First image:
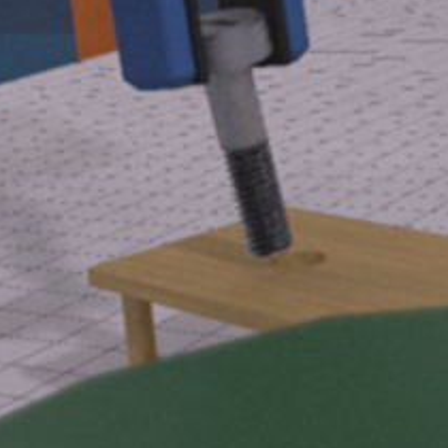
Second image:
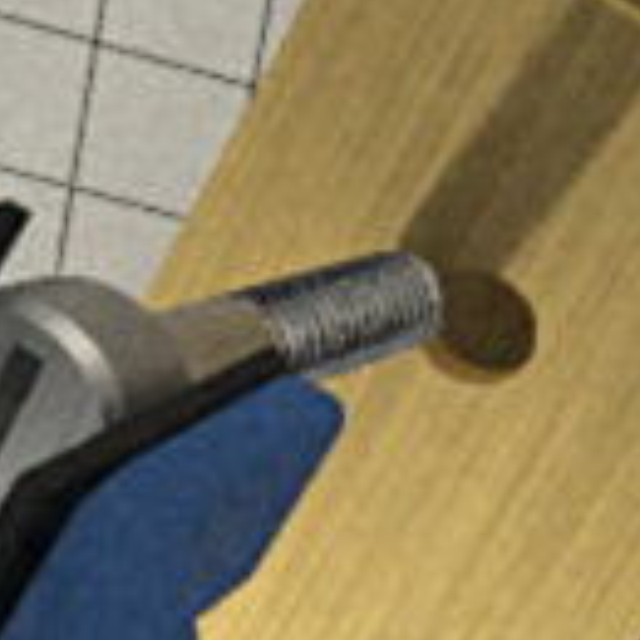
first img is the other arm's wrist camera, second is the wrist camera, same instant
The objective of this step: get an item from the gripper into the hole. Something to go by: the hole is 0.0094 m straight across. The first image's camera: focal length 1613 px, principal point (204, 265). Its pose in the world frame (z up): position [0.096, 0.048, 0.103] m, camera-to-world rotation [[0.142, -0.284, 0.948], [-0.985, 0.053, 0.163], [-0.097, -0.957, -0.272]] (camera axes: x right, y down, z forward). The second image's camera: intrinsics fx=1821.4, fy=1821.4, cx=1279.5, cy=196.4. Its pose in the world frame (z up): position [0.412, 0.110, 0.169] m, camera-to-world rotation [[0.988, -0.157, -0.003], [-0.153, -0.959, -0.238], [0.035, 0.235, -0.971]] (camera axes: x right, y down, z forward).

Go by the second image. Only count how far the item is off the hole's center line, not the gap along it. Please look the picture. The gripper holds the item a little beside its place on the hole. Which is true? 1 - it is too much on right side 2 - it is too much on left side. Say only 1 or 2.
2

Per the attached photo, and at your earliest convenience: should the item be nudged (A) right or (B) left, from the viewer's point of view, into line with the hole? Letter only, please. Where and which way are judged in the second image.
A
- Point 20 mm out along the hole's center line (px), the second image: (359, 418)
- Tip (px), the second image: (396, 300)

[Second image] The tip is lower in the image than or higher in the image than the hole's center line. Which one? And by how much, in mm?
Higher, 3.2 mm

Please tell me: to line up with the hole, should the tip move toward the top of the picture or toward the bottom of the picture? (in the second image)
Down
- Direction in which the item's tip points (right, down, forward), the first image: [0.24, 0.90, 0.37]
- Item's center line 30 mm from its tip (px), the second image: (103, 393)
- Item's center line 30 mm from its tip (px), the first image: (227, 74)
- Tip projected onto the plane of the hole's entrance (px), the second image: (413, 289)
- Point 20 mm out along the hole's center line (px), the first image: (288, 140)

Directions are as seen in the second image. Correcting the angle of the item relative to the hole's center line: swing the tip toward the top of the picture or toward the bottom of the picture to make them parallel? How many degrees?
Up, 6°

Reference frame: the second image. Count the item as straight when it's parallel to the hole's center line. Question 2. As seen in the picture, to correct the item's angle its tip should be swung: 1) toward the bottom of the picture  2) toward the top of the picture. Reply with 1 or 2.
2
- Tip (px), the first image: (270, 249)
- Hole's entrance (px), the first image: (298, 259)
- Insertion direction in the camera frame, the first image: [0.10, 0.96, 0.27]

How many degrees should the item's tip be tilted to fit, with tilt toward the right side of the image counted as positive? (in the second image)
-8°
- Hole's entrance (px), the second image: (476, 328)
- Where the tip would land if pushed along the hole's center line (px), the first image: (272, 267)

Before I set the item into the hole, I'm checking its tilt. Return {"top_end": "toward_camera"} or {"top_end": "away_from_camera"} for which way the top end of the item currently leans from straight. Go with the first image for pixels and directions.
{"top_end": "toward_camera"}

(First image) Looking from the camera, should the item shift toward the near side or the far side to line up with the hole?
Far side
